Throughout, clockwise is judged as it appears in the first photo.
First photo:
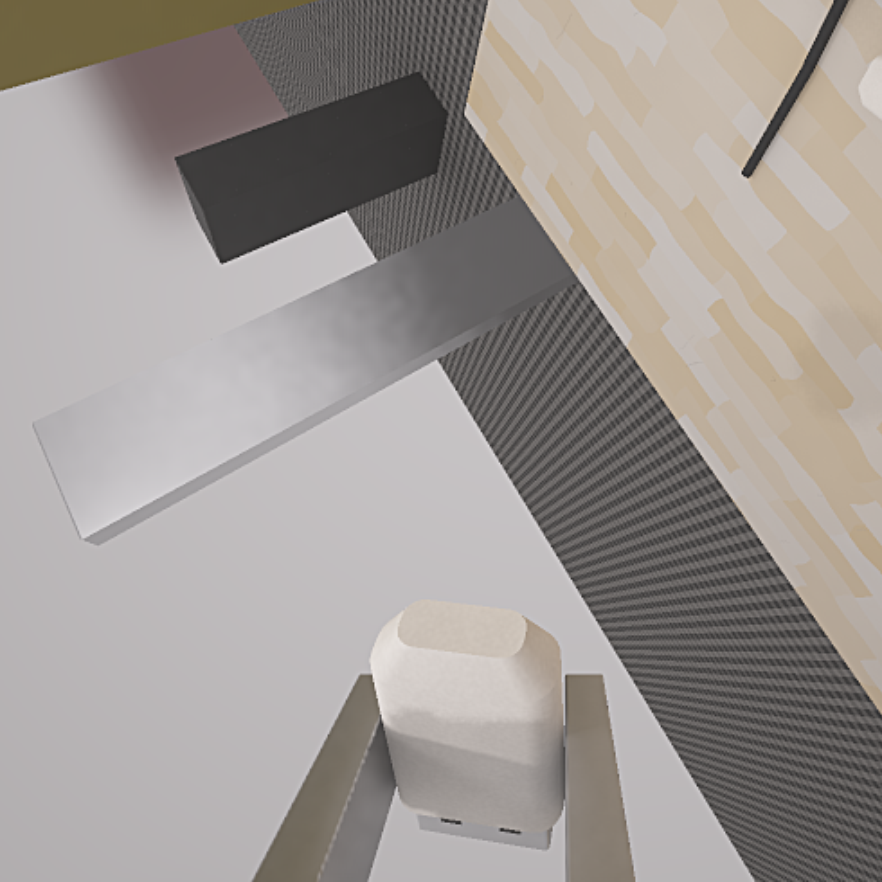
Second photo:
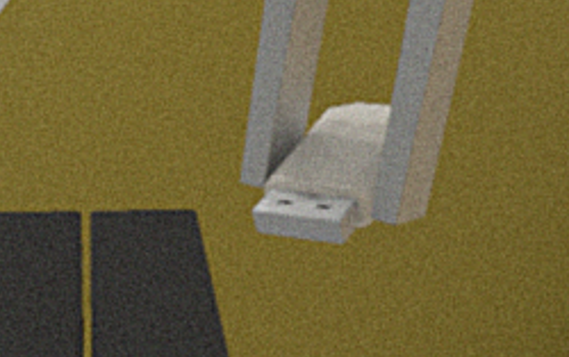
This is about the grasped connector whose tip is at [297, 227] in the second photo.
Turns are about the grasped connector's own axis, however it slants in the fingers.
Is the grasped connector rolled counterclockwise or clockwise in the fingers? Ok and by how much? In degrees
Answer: 9° clockwise
